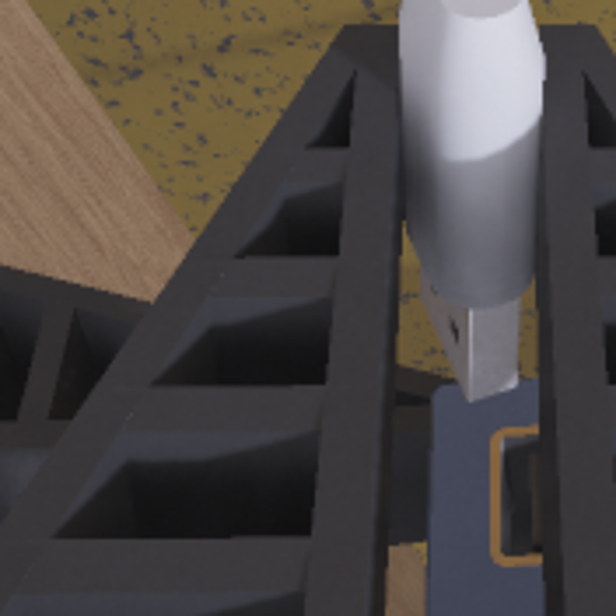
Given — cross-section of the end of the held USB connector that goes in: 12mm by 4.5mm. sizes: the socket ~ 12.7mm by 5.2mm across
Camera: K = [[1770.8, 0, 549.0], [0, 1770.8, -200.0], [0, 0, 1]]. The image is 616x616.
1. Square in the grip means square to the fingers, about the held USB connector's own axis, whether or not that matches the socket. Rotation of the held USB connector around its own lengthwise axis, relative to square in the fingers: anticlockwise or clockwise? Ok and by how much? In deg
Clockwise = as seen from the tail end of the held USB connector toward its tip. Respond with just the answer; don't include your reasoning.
21 degrees anticlockwise
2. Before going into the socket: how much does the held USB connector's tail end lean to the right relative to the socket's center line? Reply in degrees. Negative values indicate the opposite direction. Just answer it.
6
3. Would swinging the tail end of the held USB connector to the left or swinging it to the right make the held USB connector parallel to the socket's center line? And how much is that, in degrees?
6 degrees left
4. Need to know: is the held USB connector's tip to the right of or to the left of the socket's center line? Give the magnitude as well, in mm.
3 mm left
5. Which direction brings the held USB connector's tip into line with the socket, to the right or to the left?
right
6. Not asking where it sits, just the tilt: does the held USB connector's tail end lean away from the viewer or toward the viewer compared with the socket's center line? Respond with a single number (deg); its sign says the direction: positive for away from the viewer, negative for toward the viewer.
-1
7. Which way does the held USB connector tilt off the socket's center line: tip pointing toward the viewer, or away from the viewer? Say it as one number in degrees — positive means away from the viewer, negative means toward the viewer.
1
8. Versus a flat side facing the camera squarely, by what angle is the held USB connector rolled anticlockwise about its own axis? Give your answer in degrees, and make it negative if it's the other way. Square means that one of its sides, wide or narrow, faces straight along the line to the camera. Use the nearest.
21
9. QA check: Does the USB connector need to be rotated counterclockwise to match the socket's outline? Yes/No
No
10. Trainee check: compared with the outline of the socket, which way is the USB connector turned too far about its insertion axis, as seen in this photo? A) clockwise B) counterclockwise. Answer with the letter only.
B
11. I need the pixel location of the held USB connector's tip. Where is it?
[467, 341]
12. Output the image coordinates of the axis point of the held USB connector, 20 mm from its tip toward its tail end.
[469, 178]
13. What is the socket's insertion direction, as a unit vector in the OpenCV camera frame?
[0.08, 0.82, 0.56]
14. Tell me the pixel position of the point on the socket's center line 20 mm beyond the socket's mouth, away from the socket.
[509, 353]
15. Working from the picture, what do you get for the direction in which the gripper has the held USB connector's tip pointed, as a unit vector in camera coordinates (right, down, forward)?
[-0.03, 0.82, 0.57]
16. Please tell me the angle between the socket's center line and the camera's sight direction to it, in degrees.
35
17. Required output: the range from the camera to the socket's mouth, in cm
17.7 cm
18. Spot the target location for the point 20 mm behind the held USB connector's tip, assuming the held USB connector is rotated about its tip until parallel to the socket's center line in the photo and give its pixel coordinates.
[442, 177]
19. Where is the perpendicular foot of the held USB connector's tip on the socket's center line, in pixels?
[507, 338]
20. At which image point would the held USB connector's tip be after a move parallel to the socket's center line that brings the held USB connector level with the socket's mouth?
[491, 496]
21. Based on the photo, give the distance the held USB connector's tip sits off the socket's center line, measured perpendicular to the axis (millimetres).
3
